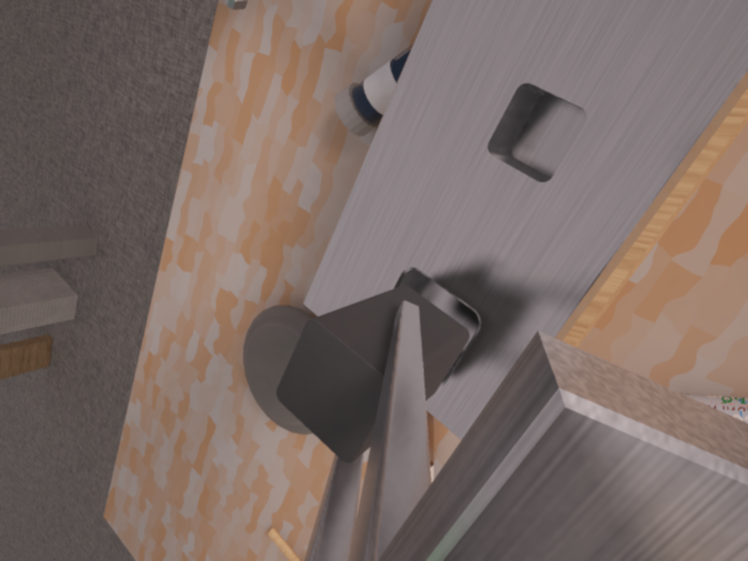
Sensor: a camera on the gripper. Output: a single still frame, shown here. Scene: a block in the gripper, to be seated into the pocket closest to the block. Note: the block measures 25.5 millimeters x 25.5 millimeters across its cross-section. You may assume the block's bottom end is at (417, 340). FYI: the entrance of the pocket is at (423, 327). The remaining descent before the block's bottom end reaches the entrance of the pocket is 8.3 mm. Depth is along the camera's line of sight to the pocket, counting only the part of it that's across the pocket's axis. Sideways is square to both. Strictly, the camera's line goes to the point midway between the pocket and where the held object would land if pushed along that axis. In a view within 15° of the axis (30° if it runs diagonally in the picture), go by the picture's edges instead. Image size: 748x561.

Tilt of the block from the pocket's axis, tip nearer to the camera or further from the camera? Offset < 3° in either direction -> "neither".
neither
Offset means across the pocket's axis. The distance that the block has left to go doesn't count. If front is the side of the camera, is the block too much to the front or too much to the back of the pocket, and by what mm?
Too much to the front, 1.2 mm.
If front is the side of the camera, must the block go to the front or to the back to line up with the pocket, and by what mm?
To the back, 1.2 mm.
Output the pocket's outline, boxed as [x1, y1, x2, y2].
[372, 264, 482, 389]
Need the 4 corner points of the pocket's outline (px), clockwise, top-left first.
(408, 264), (482, 319), (438, 389), (372, 334)
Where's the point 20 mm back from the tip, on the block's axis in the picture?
(382, 360)
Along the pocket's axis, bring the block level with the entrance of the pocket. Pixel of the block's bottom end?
(430, 333)
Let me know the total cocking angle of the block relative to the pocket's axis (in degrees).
2°
